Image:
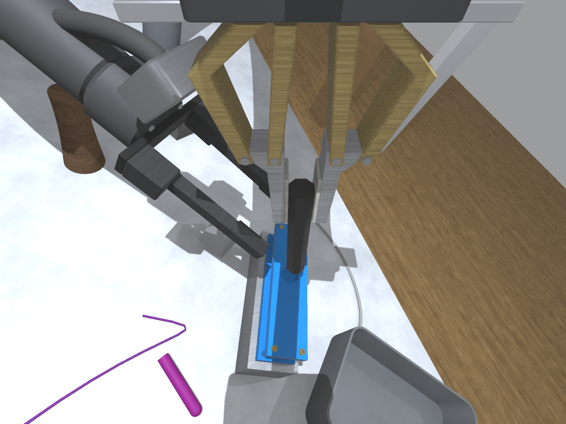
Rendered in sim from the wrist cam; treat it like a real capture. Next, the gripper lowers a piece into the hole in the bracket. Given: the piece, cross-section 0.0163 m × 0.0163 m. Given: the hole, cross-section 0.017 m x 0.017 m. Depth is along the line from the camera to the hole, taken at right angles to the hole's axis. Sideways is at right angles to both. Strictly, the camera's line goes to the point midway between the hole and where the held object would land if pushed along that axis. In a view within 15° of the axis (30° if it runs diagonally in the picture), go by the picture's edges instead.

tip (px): [295, 265]
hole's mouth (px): [290, 274]
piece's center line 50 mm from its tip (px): [297, 236]
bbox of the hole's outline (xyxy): [281, 265, 298, 282]
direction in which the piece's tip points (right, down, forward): [0.00, 0.61, 0.79]
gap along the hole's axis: 0.019 m
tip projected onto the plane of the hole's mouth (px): [287, 273]
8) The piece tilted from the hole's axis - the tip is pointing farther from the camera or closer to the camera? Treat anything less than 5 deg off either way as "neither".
farther
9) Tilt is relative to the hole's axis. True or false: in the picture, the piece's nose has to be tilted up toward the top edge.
True
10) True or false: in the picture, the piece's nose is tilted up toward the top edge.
False
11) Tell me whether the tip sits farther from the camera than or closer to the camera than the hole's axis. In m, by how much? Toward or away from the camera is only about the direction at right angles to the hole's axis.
closer, 0.001 m
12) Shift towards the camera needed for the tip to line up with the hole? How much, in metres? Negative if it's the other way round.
-0.001
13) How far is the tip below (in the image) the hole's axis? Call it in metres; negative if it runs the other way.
-0.002
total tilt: 21 deg
